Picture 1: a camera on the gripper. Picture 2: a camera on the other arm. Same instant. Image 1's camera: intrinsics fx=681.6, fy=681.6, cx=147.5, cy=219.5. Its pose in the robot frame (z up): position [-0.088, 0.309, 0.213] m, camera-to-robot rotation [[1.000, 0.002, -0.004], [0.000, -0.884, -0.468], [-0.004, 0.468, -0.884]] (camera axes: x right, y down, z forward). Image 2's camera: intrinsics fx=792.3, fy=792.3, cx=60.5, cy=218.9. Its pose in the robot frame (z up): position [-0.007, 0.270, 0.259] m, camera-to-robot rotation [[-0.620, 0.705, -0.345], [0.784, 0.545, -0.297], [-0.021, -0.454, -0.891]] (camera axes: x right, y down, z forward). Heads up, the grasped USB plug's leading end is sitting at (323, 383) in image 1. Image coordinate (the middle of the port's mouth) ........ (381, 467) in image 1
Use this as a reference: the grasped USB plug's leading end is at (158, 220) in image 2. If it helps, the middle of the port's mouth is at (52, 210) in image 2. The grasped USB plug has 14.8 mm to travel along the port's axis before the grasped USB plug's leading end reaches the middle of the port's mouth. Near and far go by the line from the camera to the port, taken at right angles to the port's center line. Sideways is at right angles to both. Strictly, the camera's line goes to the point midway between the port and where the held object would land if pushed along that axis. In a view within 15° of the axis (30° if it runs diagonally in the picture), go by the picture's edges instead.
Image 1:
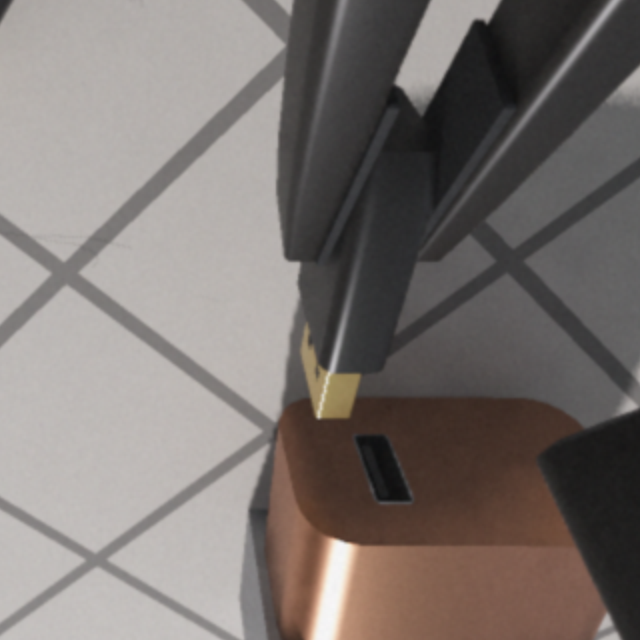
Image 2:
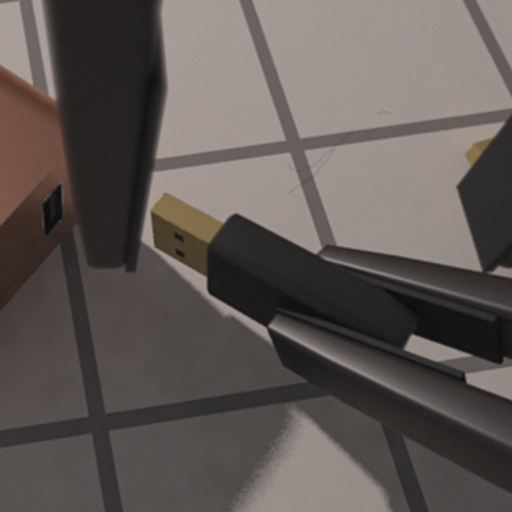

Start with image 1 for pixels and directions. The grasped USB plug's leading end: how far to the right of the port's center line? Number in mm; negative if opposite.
-9.9
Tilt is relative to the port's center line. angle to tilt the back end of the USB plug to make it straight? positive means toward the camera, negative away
-9°
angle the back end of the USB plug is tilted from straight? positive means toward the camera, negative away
+9°
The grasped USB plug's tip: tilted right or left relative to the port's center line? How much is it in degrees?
left, 3°
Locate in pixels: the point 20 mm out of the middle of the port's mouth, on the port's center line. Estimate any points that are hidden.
(405, 361)
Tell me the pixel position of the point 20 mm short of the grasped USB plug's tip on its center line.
(348, 278)
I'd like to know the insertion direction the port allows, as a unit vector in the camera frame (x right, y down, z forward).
[0.00, 0.88, 0.47]
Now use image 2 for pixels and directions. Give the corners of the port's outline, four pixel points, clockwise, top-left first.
(61, 182), (62, 217), (44, 237), (41, 203)
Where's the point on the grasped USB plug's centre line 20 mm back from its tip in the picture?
(263, 277)
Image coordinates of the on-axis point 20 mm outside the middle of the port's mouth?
(149, 277)
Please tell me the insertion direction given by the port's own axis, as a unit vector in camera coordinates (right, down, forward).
[-0.78, -0.54, 0.30]
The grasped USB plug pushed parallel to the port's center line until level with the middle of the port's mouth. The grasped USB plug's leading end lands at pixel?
(89, 173)
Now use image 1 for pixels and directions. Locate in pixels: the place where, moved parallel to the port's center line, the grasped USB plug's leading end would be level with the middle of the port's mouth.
(311, 459)
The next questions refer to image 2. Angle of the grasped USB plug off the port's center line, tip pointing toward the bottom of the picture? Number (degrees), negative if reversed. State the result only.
4
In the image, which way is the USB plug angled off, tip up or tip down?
Tip down
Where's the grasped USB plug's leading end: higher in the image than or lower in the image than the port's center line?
higher
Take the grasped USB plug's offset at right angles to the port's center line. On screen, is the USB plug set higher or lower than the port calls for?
higher
